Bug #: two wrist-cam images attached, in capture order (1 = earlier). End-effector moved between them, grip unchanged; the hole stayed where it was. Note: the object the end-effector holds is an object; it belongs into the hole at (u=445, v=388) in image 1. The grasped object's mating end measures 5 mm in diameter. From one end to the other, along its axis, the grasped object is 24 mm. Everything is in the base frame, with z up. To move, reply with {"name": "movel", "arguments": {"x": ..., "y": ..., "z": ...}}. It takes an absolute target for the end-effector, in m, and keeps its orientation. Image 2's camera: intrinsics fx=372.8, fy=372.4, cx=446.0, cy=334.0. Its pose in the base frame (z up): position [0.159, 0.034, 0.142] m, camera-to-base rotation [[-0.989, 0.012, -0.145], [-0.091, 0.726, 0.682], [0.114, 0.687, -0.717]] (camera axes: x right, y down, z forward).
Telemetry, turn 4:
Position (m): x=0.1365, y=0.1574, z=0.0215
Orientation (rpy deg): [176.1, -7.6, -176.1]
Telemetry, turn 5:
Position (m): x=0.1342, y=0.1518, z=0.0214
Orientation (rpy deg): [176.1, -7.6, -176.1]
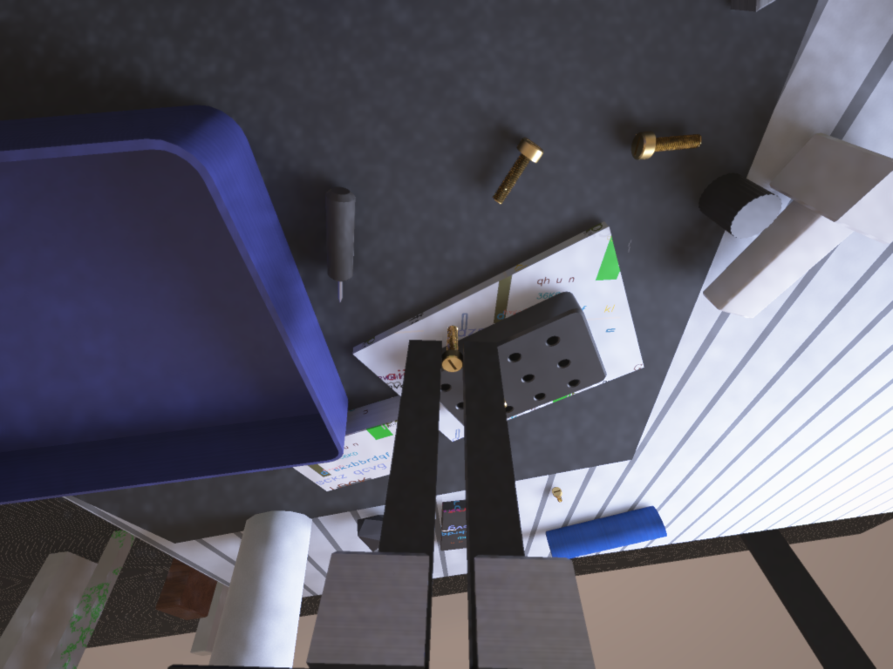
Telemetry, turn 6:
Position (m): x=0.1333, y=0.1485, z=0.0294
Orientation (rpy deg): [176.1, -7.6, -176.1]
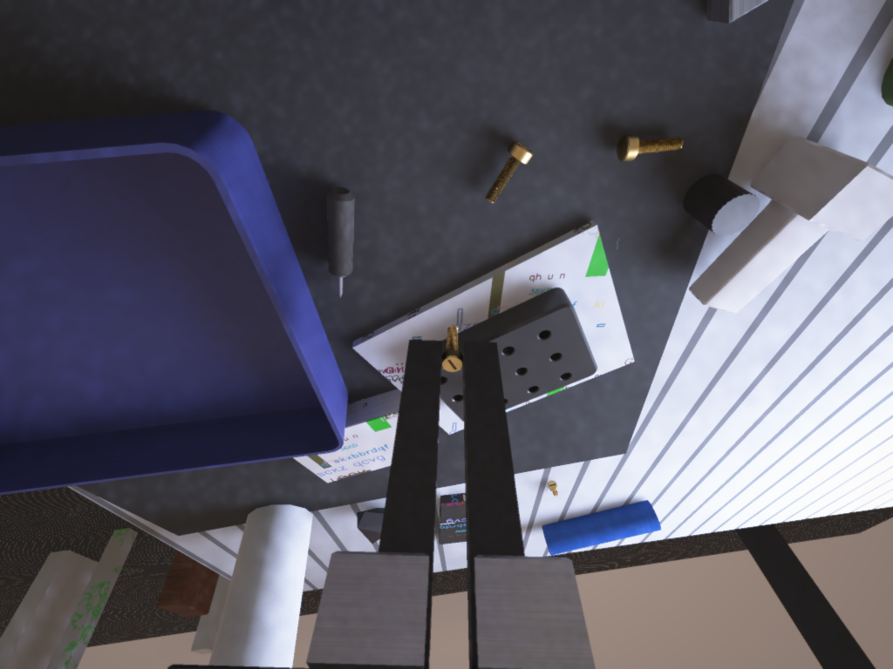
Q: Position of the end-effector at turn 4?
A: x=0.1365, y=0.1574, z=0.0215

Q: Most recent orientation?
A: [176.1, -7.6, -176.1]

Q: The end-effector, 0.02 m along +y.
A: {"name": "movel", "arguments": {"x": 0.1333, "y": 0.1685, "z": 0.0294}}
